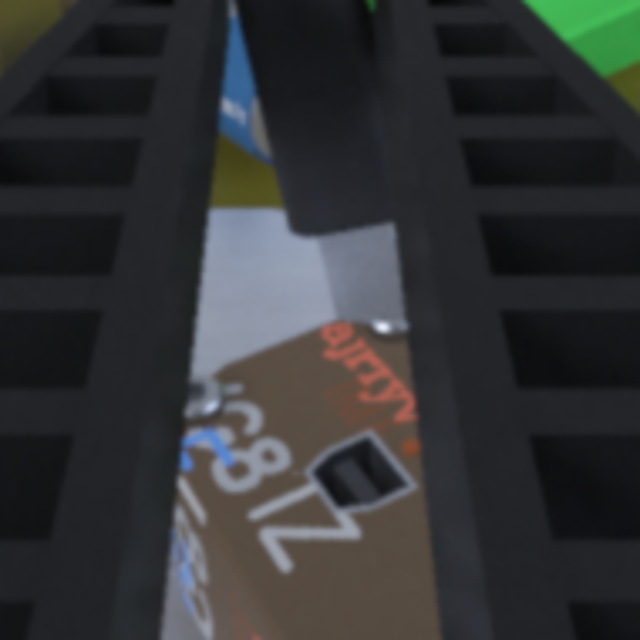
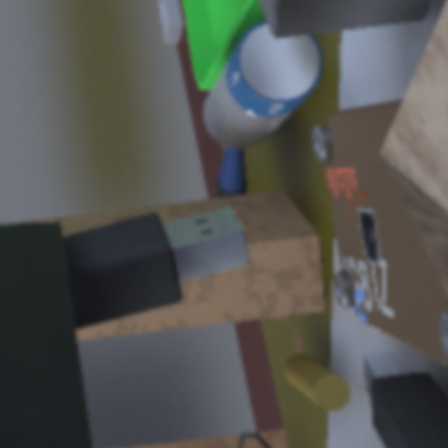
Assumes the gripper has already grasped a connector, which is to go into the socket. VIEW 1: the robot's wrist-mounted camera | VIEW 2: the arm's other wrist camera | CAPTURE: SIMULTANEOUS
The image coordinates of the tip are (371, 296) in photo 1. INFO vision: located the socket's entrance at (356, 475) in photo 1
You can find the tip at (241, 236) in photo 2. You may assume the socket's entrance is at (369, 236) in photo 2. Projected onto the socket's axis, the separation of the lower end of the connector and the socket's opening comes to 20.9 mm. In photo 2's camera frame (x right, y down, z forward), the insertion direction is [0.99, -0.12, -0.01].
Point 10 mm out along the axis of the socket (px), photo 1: (350, 391)
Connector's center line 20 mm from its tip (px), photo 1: (332, 125)
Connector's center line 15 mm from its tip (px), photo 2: (152, 260)
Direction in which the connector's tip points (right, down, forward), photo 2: [0.97, -0.26, -0.01]
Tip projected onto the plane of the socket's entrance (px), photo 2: (369, 221)
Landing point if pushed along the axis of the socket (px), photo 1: (384, 474)
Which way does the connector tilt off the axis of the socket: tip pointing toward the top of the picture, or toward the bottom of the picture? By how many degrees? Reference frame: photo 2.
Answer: 8 degrees up
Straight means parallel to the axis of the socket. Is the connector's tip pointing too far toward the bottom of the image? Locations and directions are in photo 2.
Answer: No
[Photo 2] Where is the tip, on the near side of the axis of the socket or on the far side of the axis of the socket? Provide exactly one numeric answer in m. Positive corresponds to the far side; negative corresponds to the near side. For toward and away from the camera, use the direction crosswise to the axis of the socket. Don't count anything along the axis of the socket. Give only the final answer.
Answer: -0.0017
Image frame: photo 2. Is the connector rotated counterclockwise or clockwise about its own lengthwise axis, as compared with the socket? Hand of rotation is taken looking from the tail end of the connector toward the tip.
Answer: Clockwise
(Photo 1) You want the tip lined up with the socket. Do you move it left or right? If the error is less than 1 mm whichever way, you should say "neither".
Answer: Left
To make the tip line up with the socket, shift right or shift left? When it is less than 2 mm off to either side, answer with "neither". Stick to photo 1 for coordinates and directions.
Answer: Left
